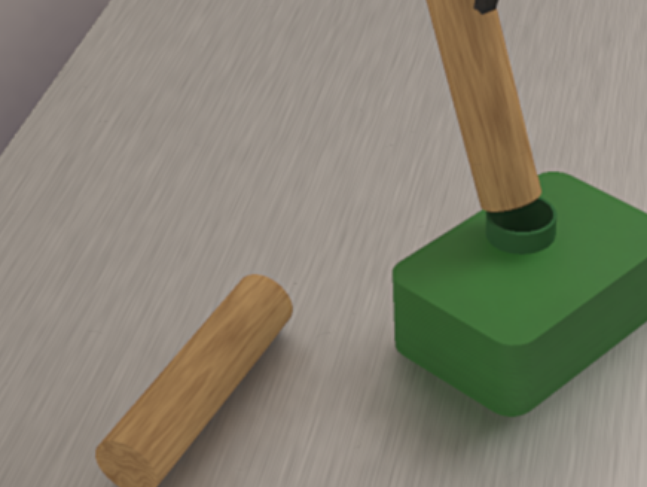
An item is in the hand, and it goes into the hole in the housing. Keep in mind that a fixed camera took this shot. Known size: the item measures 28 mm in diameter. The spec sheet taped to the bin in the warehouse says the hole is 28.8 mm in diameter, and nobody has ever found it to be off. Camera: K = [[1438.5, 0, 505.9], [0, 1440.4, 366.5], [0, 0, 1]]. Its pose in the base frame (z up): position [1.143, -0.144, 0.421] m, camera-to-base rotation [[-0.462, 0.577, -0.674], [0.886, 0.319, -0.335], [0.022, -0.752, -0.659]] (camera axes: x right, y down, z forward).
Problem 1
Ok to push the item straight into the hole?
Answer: Not yet. Swing the item's back end 15° to the right and 15° nearer to the camera, pivoting on its lower end. Shift the item 5.0 mm to the right and 4.0 mm nearer to the camera. Then guide it straight in.

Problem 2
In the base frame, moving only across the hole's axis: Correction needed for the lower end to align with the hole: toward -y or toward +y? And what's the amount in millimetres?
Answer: 6.2 mm +y

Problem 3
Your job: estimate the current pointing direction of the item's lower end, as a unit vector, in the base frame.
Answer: [0.11, 0.34, -0.93]

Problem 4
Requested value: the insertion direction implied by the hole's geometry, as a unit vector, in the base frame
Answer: [0.00, 0.00, -1.00]
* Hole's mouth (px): (521, 213)
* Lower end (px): (510, 198)
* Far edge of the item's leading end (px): (513, 187)
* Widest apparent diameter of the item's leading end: 63 px
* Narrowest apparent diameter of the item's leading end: 20 px
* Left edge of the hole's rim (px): (489, 212)
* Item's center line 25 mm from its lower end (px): (497, 145)
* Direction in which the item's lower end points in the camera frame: [0.24, 0.87, 0.43]
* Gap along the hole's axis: 5.2 mm
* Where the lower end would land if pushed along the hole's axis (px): (510, 208)
